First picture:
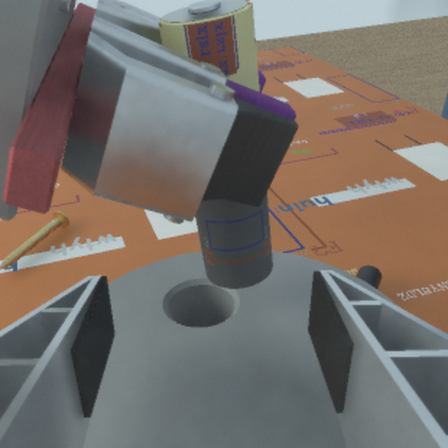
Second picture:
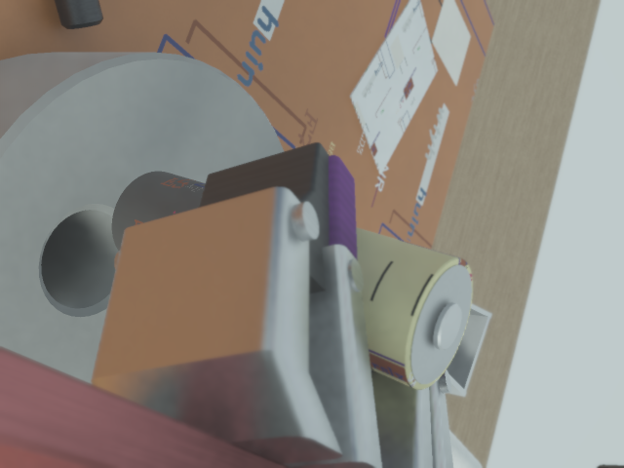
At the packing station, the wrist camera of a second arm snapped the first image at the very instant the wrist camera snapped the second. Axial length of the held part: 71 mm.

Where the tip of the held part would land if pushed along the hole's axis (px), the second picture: [118, 211]
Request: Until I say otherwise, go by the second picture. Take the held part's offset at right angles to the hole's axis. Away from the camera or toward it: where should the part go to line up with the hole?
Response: Toward it
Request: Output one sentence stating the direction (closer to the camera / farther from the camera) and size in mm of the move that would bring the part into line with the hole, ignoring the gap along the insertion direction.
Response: Move it 4 mm closer to the camera.
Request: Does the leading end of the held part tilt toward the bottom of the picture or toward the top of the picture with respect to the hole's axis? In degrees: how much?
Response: Up, 6 deg
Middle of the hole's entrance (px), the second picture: [91, 260]
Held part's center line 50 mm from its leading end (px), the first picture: [217, 104]
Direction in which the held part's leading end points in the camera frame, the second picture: [-0.78, -0.25, 0.58]
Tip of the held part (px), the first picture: [239, 268]
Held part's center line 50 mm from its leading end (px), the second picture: [337, 286]
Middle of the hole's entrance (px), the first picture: [201, 301]
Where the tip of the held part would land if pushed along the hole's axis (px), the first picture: [239, 296]
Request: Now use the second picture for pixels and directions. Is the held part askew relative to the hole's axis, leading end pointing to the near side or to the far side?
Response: Far side
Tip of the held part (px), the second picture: [152, 218]
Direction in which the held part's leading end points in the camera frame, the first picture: [0.16, 0.74, 0.65]
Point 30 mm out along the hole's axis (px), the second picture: [189, 288]
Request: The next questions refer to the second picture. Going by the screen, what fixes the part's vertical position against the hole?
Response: Bring it lower
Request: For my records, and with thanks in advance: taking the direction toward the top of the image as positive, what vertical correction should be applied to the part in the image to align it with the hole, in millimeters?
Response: -12 mm
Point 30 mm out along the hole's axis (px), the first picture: [195, 220]
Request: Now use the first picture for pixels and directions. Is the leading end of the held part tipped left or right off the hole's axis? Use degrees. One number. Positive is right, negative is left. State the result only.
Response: 6
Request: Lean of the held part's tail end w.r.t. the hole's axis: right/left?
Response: Left
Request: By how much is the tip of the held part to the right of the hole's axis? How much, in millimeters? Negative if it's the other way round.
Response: 13
